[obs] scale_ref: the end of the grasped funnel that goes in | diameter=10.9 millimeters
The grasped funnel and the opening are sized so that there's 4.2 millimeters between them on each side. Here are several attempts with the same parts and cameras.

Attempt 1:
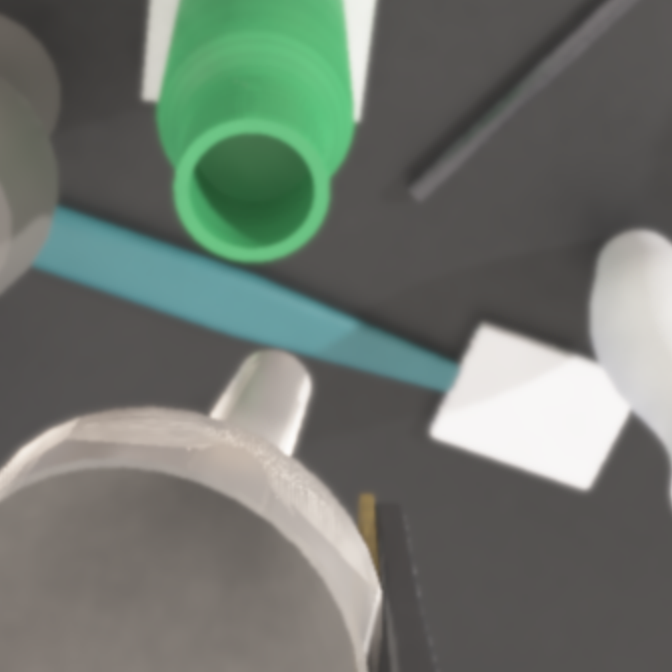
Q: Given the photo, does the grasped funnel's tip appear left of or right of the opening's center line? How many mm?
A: right, 4.0 mm
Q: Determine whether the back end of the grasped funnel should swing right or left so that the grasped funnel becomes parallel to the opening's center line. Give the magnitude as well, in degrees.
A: right, 10.8°
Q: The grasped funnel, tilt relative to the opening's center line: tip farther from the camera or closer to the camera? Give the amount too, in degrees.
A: farther, 4.8°
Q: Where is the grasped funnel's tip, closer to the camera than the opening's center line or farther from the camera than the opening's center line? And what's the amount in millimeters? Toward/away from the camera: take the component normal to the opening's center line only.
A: farther, 0.1 mm
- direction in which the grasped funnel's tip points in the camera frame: [0.20, -0.26, 0.94]
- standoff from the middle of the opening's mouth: 57.7 mm

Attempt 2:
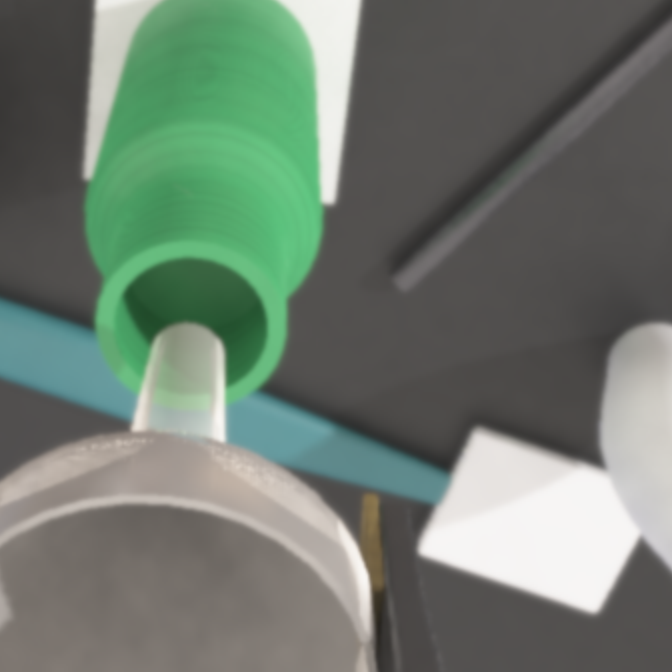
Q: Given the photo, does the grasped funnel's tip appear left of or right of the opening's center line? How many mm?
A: 0.0 mm
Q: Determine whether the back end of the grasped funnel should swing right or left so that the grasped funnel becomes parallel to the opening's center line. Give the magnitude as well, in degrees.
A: 0.0°
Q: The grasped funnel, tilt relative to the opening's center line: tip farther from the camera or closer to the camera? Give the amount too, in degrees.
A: 0.0°
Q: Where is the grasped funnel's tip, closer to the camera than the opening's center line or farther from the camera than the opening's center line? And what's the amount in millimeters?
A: 0.0 mm
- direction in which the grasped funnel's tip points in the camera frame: [0.02, -0.35, 0.94]
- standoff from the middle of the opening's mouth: 7.2 mm

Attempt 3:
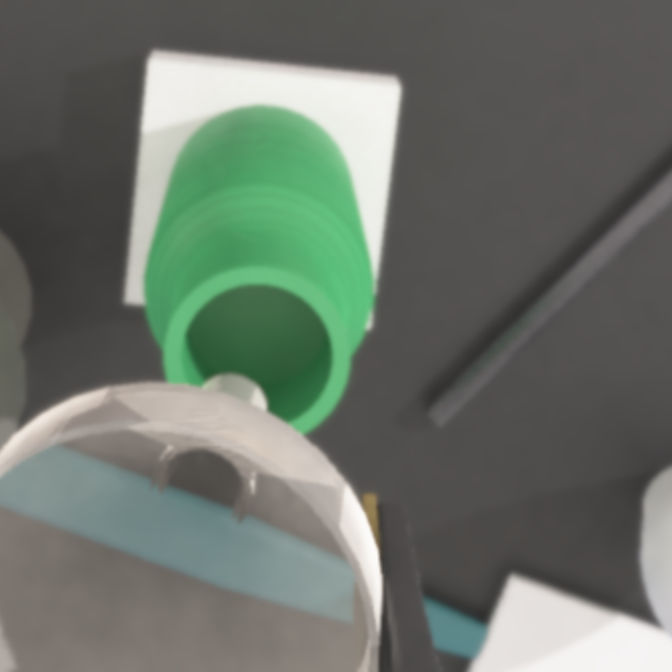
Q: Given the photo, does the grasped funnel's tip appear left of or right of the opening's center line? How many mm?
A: left, 3.0 mm
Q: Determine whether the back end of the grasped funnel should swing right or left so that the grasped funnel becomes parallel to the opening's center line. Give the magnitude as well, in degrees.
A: right, 5.6°
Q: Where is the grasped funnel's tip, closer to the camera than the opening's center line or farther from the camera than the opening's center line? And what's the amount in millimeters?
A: farther, 3.5 mm
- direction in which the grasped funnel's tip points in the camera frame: [0.11, -0.16, 0.98]
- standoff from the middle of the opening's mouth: 10.0 mm

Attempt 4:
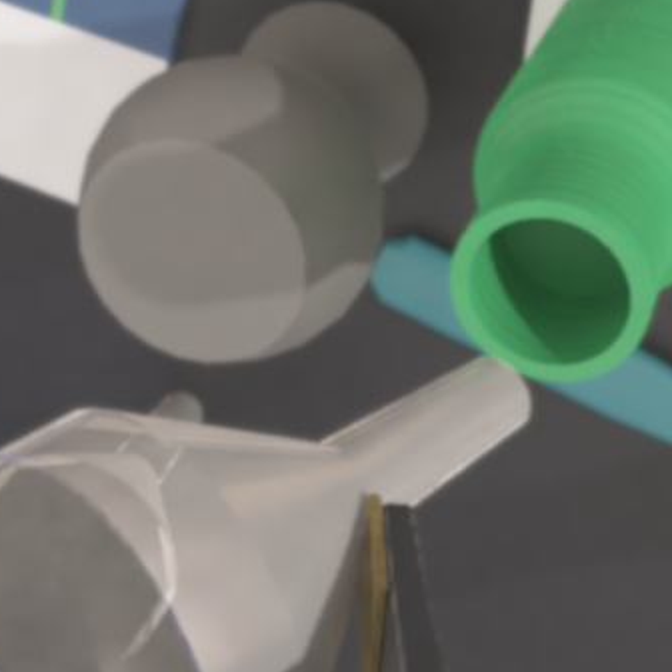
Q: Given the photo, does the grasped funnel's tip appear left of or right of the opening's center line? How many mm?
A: left, 0.3 mm
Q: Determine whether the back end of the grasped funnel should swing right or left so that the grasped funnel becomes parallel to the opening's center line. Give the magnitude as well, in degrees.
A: right, 24.0°
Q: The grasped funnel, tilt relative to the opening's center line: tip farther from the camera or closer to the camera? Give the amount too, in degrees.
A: closer, 11.1°
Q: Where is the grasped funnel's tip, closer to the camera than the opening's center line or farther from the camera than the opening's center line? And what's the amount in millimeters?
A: farther, 7.9 mm
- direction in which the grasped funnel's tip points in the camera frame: [0.73, -0.30, 0.61]
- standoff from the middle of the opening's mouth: 11.4 mm

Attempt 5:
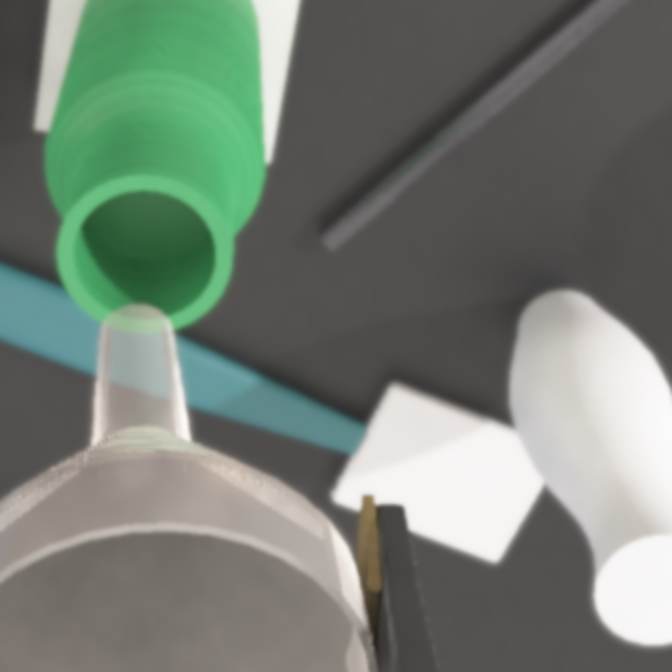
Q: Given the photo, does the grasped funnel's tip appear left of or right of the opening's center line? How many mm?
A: right, 0.1 mm
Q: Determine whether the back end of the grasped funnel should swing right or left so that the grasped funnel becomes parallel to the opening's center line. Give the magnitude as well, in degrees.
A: left, 4.8°
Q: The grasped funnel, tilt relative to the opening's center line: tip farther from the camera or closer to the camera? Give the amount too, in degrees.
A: closer, 3.7°
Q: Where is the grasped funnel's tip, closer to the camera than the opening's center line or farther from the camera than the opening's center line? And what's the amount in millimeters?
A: closer, 2.3 mm
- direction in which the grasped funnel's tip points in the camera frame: [-0.09, -0.42, 0.90]
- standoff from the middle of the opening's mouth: 26.6 mm

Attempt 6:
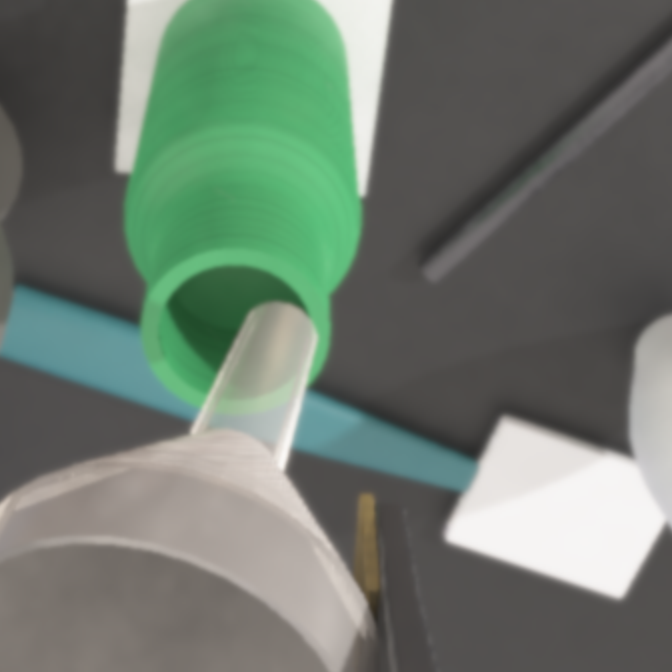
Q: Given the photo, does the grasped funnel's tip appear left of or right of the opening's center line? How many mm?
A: right, 5.6 mm
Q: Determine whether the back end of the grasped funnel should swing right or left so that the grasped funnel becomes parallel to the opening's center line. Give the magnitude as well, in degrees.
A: right, 11.5°
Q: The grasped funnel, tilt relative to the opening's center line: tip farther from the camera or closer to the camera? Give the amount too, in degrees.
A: closer, 5.7°
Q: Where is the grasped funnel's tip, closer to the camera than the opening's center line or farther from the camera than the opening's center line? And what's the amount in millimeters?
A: closer, 5.4 mm
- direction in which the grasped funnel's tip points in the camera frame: [0.22, -0.45, 0.87]
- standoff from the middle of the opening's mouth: 9.0 mm

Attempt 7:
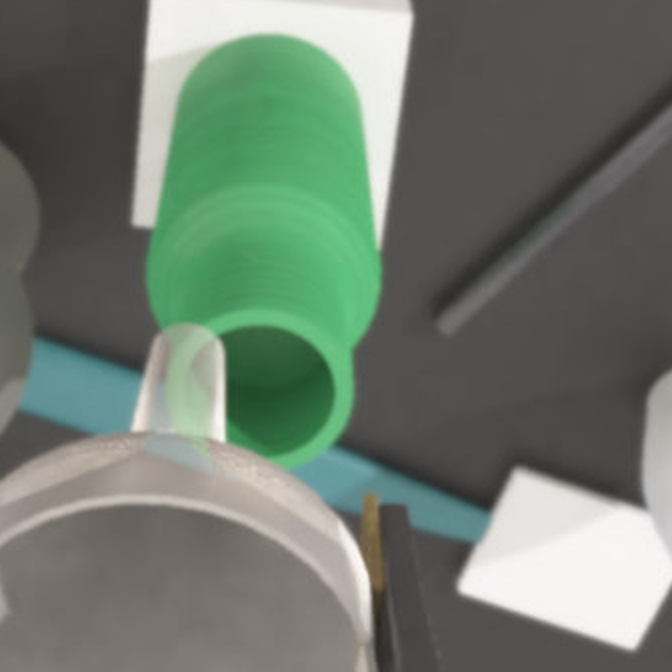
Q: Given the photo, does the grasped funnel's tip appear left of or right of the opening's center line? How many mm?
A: left, 9.2 mm
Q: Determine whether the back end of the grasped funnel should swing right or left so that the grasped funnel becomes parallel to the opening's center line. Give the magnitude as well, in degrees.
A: 0.0°
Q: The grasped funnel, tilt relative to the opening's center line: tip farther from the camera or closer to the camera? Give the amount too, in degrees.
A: 0.0°
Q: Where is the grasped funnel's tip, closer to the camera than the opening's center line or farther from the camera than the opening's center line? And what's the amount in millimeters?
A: closer, 8.9 mm
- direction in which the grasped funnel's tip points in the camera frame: [0.02, -0.35, 0.94]
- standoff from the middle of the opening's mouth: 7.8 mm

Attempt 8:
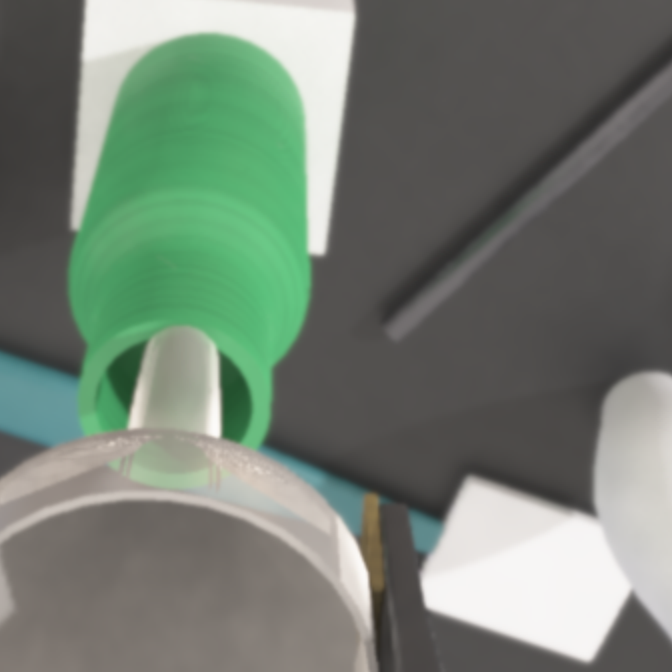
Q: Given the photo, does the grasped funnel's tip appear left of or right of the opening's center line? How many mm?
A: right, 0.2 mm
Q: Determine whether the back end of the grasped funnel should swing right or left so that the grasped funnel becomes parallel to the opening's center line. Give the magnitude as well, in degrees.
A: left, 0.7°
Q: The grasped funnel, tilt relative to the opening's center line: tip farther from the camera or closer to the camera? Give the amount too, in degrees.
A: farther, 0.8°
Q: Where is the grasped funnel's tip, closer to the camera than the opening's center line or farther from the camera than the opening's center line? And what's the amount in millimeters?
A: closer, 7.0 mm
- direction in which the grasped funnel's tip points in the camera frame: [0.01, -0.34, 0.94]
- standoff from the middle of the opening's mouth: 0.5 mm
